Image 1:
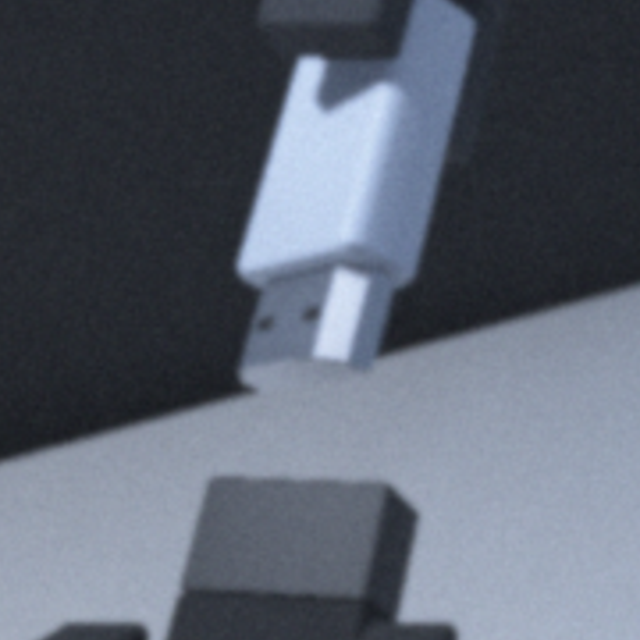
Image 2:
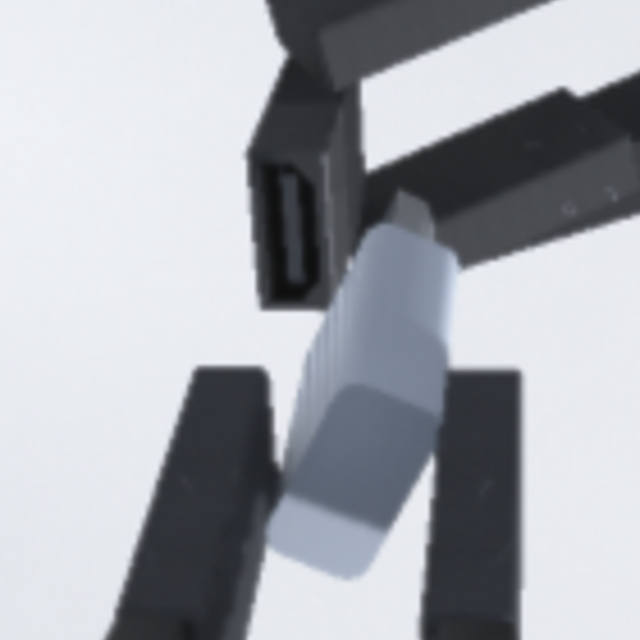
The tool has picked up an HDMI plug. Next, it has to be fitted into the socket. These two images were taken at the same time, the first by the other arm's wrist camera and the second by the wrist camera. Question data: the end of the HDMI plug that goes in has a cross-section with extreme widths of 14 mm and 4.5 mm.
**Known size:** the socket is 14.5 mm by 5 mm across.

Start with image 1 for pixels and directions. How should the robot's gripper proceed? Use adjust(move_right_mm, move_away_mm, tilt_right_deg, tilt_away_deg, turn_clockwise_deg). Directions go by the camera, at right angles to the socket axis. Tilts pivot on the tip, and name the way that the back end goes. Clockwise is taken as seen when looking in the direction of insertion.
adjust(4.0, 9.1, -1, 3, -26)
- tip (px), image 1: (296, 375)
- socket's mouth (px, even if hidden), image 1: (316, 493)
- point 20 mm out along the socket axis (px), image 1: (365, 288)
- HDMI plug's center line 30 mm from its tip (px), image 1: (378, 72)
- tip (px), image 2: (389, 264)
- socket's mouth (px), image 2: (291, 233)
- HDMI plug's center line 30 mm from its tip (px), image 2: (358, 446)
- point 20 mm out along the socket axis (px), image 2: (253, 346)
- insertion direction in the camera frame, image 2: [0.03, -0.47, 0.88]
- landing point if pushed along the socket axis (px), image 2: (397, 227)
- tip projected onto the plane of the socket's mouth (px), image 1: (276, 451)
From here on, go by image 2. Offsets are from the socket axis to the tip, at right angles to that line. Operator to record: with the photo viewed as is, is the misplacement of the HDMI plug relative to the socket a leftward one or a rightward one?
Rightward
